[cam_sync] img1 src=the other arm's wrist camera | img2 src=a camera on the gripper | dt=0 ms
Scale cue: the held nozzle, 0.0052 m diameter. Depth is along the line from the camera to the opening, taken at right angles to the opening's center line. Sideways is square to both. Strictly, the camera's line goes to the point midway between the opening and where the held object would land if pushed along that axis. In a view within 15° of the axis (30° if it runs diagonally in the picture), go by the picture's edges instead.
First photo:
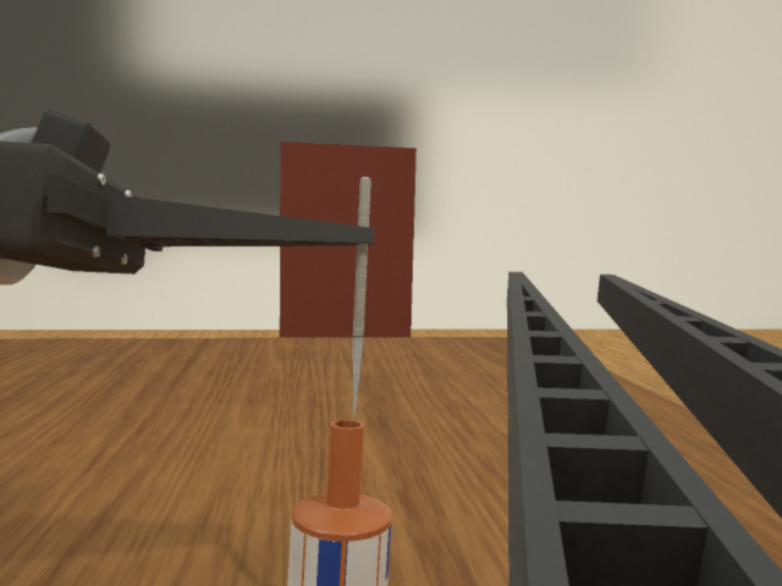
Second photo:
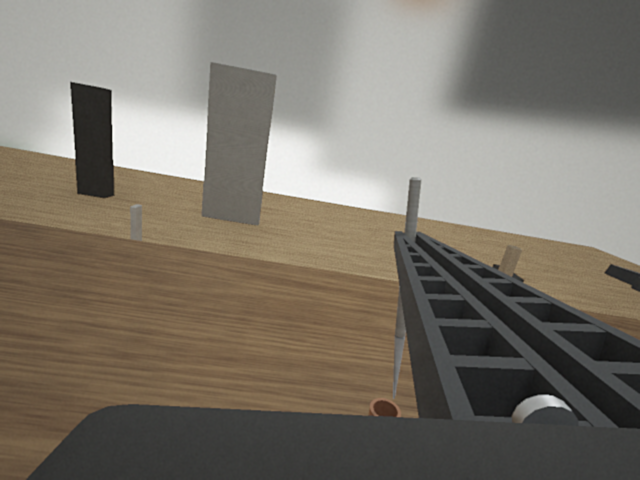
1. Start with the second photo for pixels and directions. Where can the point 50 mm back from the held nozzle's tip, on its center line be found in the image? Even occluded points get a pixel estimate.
(402, 314)

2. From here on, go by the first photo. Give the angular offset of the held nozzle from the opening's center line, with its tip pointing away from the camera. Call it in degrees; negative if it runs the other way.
-5

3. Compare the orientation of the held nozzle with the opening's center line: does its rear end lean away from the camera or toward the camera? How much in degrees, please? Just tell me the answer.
Away, 5 degrees

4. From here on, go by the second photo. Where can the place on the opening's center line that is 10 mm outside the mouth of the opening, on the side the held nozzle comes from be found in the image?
(388, 394)

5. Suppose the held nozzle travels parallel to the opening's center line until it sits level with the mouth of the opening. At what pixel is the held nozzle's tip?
(392, 406)

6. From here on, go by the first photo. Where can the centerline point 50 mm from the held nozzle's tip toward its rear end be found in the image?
(359, 312)

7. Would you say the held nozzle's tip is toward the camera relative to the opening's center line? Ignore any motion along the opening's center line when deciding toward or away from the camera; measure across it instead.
Yes

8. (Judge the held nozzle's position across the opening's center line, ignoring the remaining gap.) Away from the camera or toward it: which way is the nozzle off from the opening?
toward

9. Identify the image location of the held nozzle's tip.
(354, 415)

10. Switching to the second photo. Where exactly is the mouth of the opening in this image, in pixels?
(385, 409)

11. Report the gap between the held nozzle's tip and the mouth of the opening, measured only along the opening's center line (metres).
0.005 m

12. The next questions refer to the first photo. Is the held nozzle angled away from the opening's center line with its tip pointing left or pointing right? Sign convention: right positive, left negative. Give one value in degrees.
1

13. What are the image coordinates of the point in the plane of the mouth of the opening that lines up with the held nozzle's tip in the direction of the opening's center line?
(353, 426)

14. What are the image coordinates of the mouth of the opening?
(347, 424)

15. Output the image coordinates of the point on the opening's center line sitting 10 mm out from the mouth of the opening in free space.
(348, 404)

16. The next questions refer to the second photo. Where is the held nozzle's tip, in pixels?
(393, 398)

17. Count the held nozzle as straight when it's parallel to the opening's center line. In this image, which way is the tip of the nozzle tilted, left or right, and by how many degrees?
Right, 5 degrees

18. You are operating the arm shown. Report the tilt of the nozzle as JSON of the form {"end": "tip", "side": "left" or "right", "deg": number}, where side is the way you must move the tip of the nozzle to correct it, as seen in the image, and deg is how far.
{"end": "tip", "side": "left", "deg": 5}
